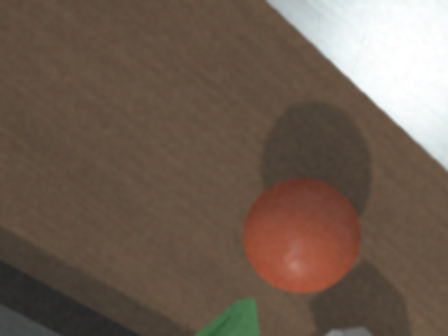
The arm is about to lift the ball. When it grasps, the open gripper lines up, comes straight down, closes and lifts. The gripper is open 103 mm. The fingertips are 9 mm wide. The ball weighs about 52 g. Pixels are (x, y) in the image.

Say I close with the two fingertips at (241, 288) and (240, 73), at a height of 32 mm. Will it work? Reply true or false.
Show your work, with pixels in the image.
Way in: clear.
The fingers overlap it by 9 mm from their tips.
They only catch its edge, so the first finger pushes it aside.
Answer: false
